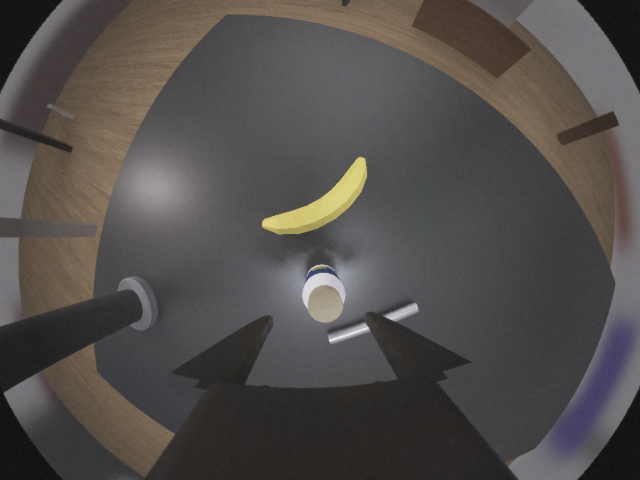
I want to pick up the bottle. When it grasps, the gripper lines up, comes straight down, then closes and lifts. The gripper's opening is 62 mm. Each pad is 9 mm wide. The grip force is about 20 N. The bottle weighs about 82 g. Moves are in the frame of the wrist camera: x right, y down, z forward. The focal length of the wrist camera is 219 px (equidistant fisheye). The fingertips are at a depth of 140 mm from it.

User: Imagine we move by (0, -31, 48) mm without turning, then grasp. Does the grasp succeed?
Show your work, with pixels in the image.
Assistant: Open fingertips: (283, 267) and (354, 264)
Their height above the table: 86 mm
Way in: clear.
Between the pads: nothing. They close 10 mm to the side of it.
Answer: No
